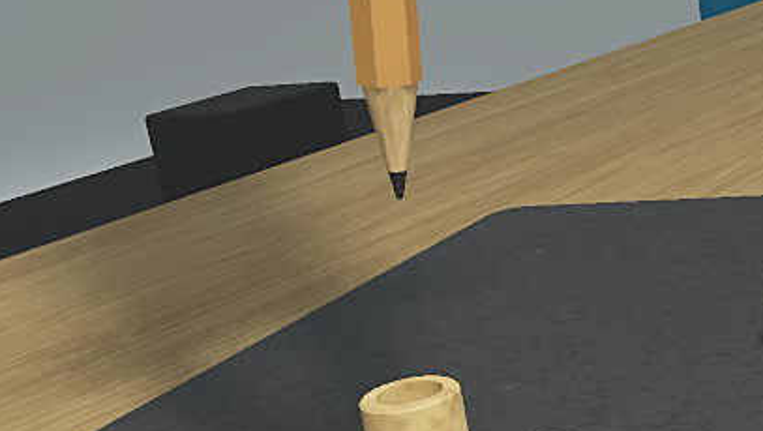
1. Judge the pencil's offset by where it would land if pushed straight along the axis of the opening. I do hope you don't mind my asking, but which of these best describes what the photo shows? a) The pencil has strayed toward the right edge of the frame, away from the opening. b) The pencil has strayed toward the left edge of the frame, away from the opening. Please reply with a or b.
a
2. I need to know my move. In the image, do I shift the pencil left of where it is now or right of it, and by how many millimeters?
Left of it, 3.6 mm
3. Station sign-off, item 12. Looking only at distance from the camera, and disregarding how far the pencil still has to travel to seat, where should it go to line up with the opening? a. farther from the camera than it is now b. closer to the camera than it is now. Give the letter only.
b
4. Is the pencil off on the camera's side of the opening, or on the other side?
the other side
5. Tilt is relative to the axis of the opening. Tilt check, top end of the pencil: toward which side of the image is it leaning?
Right
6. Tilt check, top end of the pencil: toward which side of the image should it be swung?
Left
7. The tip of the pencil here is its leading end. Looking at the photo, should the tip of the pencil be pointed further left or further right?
It should be pointed further right.
